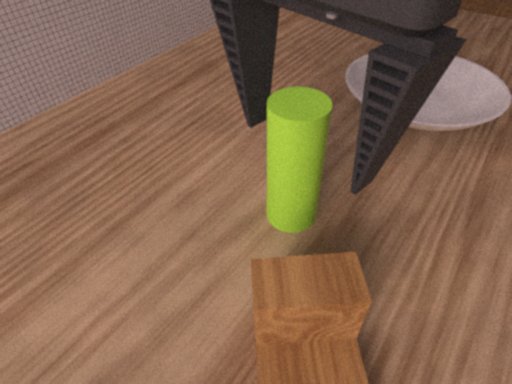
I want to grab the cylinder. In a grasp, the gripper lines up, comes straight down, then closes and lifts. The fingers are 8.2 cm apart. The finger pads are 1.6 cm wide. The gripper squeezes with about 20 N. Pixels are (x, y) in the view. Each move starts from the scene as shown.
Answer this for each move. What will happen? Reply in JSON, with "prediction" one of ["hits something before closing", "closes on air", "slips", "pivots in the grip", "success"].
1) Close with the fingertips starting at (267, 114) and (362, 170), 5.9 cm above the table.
{"prediction": "success"}
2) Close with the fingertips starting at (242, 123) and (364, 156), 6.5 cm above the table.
{"prediction": "success"}
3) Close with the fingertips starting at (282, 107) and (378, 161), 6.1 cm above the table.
{"prediction": "slips"}
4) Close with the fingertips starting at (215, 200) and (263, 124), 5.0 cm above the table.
{"prediction": "closes on air"}
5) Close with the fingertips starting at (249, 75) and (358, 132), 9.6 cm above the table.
{"prediction": "closes on air"}
